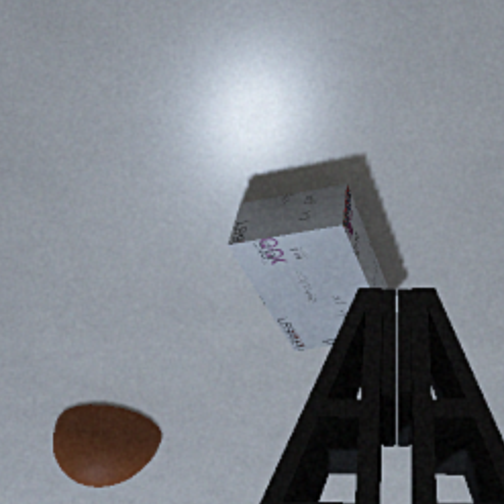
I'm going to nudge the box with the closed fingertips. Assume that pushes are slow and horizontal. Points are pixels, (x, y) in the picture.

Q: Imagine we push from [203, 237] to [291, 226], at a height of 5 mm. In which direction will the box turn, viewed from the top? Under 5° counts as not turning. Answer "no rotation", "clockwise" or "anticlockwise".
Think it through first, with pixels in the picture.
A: In the picture, it goes mostly right.
The center of mass is at [318, 273]. Projected to the push's height, it's at [320, 260].
The push's line passes above the center of mass.
Pushing right, above the center of mass, turns it clockwise.
Answer: clockwise
